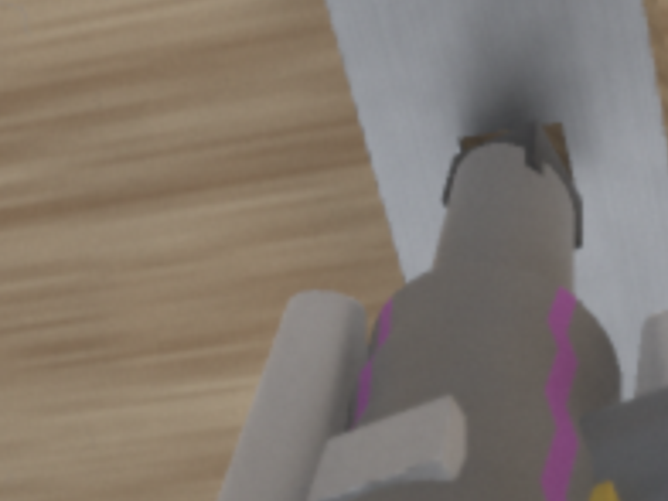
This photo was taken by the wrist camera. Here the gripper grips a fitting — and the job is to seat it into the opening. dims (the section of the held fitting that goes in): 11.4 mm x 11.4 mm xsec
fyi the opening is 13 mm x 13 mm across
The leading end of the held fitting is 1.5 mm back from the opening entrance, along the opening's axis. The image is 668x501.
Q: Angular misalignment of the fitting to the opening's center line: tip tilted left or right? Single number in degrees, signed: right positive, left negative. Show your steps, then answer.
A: Tip at (518, 170)
30 mm back along its center line: (492, 380)
If it were straight, that would be at (510, 394)
The difference has a component of 17.6 px left
At about 12.11 px/mm, that's 17.6 / 12.11 = 1.5 mm
Its back end leans asin(1.5 / 30) = 3° that way, so its tip points right
Final answer: 3

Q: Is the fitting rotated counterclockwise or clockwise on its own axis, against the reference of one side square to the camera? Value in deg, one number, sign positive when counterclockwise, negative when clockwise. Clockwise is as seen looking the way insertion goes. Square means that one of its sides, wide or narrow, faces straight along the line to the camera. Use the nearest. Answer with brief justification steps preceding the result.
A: Across its tip, its midline runs from (481, 186) to (555, 155)
Square to the camera, that would run from (476, 164) to (559, 177)
So it's rolled about 34° counterclockwise
Final answer: 34

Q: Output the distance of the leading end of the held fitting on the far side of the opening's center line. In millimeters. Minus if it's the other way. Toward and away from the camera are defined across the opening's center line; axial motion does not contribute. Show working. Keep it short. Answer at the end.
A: Tip at (518, 170), opening at (519, 176)
Gap along the axis ≈ 1.5 mm
Pushed straight in, it lands at (518, 163)
Its miss has a component of 12.3 px closer to the camera
Scale that way ≈ 7.04 px/mm
Offset = 12.3 / 7.04 = 1.7 mm
Final answer: -1.7

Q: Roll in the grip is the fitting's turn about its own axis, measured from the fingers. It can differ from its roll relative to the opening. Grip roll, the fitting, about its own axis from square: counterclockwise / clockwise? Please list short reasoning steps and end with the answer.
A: Across its tip, its midline runs from (481, 186) to (555, 155)
Square in the fingers, that would run from (476, 167) to (560, 174)
So it's rolled about 30° counterclockwise
Final answer: Counterclockwise

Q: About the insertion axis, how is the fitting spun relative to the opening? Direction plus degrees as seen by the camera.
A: CCW 17°
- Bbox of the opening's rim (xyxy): [457, 122, 580, 227]
